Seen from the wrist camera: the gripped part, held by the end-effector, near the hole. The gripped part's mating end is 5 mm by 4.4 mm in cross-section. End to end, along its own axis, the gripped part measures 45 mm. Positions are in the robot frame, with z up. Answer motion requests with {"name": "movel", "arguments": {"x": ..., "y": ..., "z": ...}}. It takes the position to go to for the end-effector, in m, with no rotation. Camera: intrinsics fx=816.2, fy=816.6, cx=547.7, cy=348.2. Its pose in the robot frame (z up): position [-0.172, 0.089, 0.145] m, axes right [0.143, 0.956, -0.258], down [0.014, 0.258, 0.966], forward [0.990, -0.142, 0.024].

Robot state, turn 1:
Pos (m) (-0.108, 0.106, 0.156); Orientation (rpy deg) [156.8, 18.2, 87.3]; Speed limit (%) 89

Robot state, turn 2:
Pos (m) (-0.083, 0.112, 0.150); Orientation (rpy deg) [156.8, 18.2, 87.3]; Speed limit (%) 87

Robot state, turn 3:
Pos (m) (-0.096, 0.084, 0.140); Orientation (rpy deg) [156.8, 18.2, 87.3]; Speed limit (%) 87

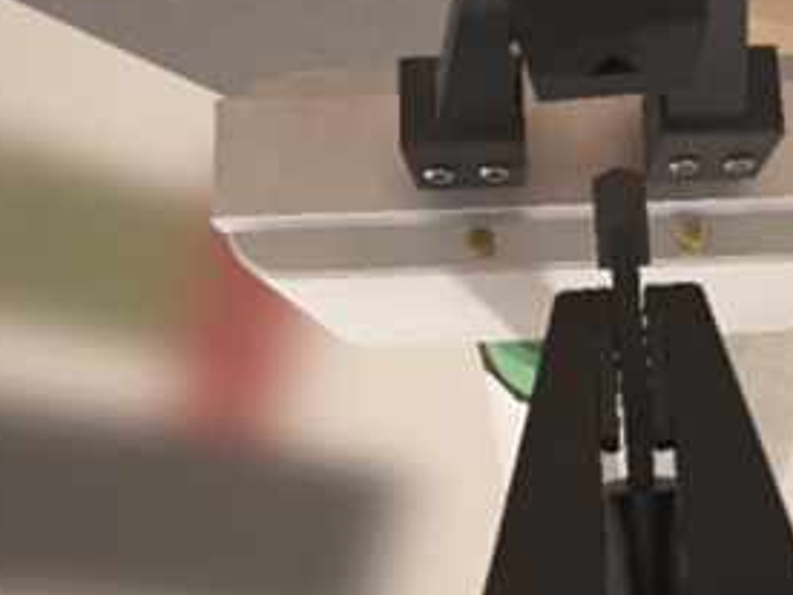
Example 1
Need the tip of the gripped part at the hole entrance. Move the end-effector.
{"name": "movel", "arguments": {"x": -0.095, "y": 0.081, "z": 0.130}}
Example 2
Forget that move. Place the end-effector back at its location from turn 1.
{"name": "movel", "arguments": {"x": -0.108, "y": 0.106, "z": 0.156}}
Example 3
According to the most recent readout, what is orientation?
[156.8, 18.2, 87.3]
